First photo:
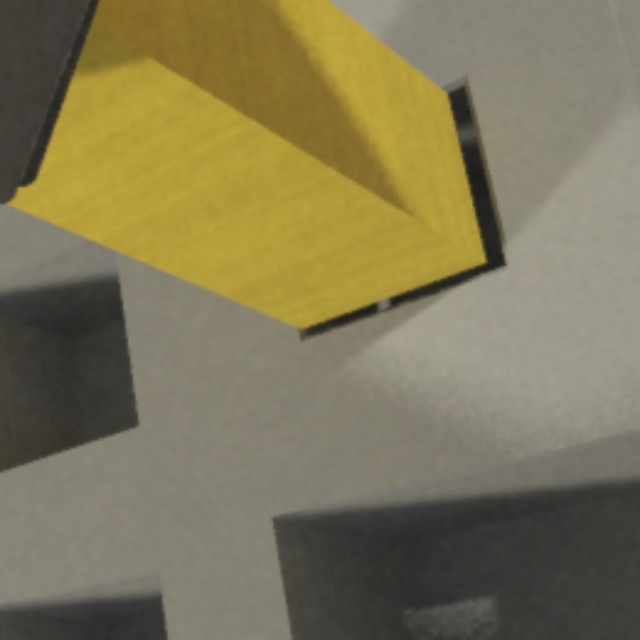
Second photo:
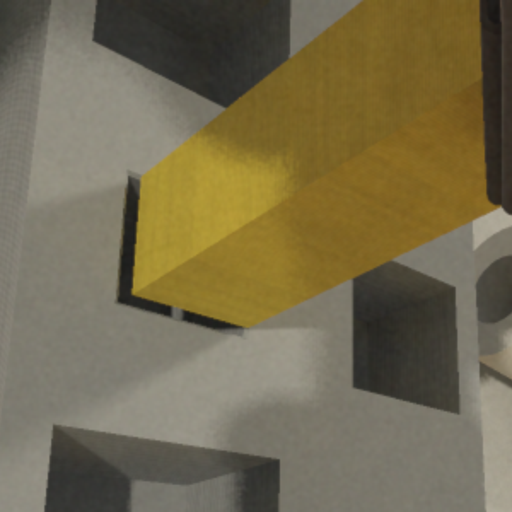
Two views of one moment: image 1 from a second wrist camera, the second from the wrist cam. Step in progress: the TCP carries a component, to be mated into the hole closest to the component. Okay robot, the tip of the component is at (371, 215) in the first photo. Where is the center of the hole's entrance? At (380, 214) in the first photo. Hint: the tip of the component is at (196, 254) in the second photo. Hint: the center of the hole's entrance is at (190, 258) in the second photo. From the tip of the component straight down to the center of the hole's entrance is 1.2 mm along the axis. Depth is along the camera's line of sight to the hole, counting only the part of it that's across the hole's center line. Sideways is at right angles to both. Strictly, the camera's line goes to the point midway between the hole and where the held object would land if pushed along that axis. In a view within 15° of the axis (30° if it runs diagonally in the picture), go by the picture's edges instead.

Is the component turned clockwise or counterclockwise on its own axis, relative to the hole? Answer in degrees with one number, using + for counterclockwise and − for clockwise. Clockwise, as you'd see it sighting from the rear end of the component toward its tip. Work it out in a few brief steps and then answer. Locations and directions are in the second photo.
Across its tip, its midline runs from (136, 234) to (250, 273)
Matched to the hole, that would run from (136, 234) to (250, 273)
So it's rolled about 0°
=> 0
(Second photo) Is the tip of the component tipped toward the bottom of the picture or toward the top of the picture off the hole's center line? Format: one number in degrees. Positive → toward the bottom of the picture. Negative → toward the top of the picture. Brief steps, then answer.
Tip at (196, 254)
50 mm back along its center line: (412, 121)
If it were straight, that would be at (412, 122)
The difference has a component of 0.8 px toward the top of the picture
At about 8.54 px/mm, that's 0.8 / 8.54 = 0.1 mm
Its rear end leans asin(0.1 / 50) = 0° that way
=> 0
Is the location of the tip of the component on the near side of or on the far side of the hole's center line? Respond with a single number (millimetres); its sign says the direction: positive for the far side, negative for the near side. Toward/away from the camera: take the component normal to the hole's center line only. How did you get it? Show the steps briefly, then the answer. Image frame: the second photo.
The second photo: tip at (196, 254), hole at (190, 258)
The first photo: tip at (371, 215), hole at (380, 214)
Let g be the gap along the axis, d the offset away from the second photo's camera, and s the offset downward in the second photo
s ≈ 0.1 mm
In the second photo it looks 1.2 mm out along the axis: 0.61 g + 0.79 d = 1.2
In the first photo it looks 0.6 mm across the axis (down is positive): 0.99 d + 0.13 s = 0.6
Solving: g = 1.2 mm, d = 0.6 mm
=> +0.6
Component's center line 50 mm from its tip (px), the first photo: (95, 54)
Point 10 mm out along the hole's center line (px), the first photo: (336, 187)
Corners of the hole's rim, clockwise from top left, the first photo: (275, 171), (462, 82), (504, 264), (304, 335)
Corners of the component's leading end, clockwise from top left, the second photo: (141, 176), (252, 221), (248, 328), (132, 294)
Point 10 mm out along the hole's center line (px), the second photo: (224, 237)
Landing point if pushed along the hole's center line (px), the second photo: (192, 257)
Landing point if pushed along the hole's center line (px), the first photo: (376, 218)
